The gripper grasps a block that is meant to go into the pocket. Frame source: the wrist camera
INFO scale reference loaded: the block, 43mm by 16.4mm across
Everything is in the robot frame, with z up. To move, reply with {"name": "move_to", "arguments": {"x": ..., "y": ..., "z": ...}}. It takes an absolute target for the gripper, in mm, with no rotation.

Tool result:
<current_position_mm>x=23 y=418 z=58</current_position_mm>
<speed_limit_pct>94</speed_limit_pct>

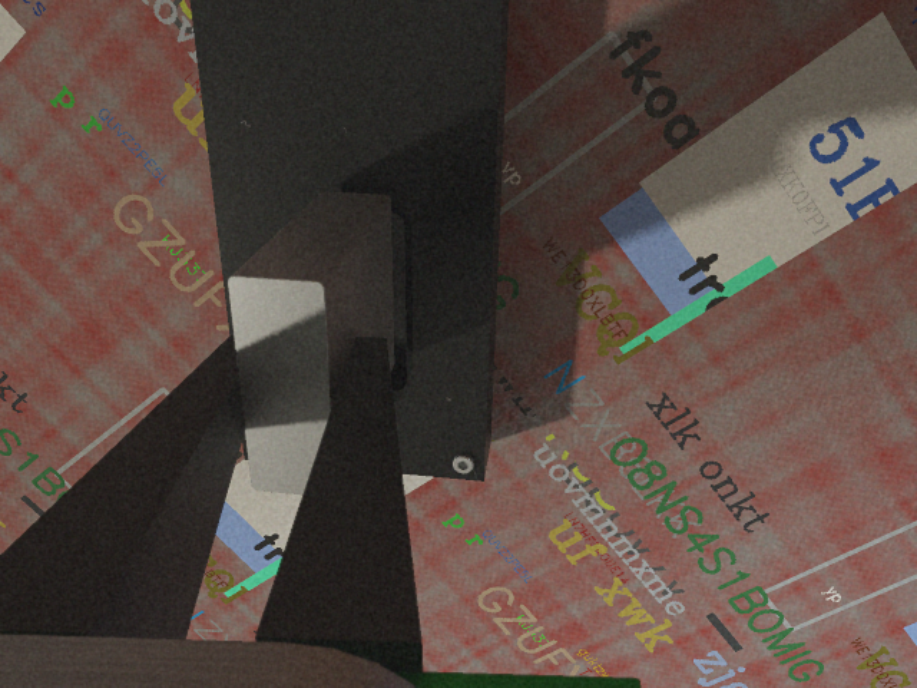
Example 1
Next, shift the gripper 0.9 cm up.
{"name": "move_to", "arguments": {"x": 23, "y": 418, "z": 67}}

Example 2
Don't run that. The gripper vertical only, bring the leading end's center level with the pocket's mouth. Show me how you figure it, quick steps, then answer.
Now at x=23 y=418 z=58
Move by x=0 y=0 z=-4
x: 23 + 0 = 23
y: 418 + 0 = 418
z: 58 - 4 = 54
=> {"name": "move_to", "arguments": {"x": 23, "y": 418, "z": 54}}
